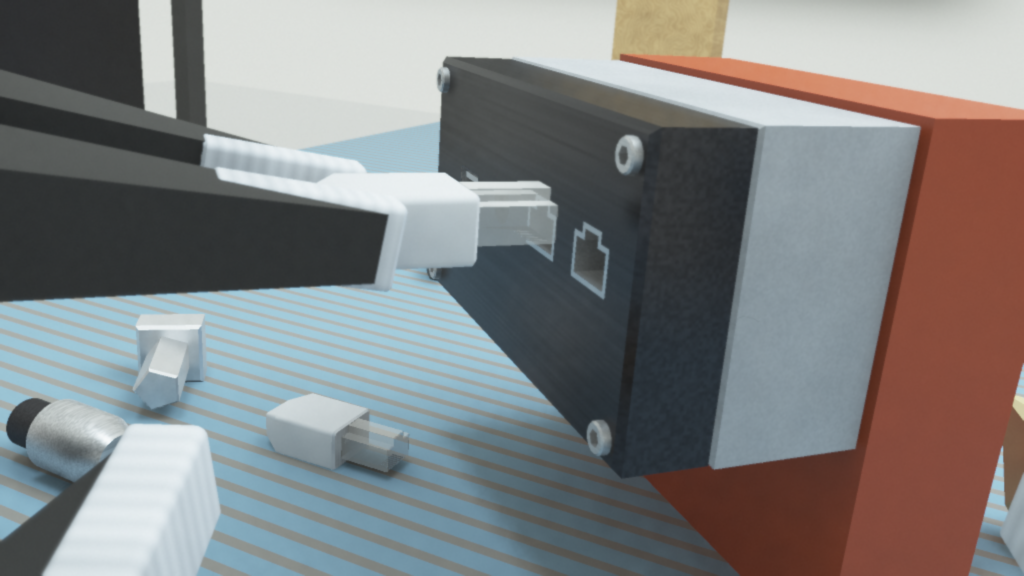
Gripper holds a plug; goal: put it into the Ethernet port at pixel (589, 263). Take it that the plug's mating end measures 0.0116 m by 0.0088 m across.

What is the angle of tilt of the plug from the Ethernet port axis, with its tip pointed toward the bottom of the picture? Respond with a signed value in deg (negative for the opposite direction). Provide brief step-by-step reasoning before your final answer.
Tip at (543, 216)
20 mm back along its center line: (432, 218)
If it were straight, that would be at (431, 219)
The difference has a component of 0.6 px toward the top of the picture
At about 6.09 px/mm, that's 0.6 / 6.09 = 0.1 mm
Its rear end leans asin(0.1 / 20) = 0° that way
=> 0
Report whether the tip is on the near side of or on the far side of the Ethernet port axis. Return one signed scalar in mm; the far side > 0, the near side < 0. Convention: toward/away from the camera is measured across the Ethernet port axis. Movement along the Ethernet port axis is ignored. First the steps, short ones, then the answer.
Tip at (543, 216), Ethernet port at (589, 263)
Gap along the axis ≈ 10.0 mm
Pushed straight in, it lands at (595, 214)
Its miss has a component of 8.0 px to the near side
Scale that way ≈ 2.49 px/mm
Offset = 8.0 / 2.49 = 3.2 mm
=> -3.2
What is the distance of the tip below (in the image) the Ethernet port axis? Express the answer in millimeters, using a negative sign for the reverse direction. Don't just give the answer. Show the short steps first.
Tip at (543, 216), Ethernet port at (589, 263)
Gap along the axis ≈ 10.0 mm
Pushed straight in, it lands at (595, 214)
Its miss has a component of 48.2 px toward the top of the picture
Scale that way ≈ 5.62 px/mm
Offset = 48.2 / 5.62 = 8.6 mm
=> -8.6
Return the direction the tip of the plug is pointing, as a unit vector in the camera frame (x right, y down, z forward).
[0.93, -0.05, 0.37]
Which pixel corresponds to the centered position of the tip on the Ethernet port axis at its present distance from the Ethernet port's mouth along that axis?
(538, 265)
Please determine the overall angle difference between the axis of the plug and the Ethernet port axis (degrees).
1
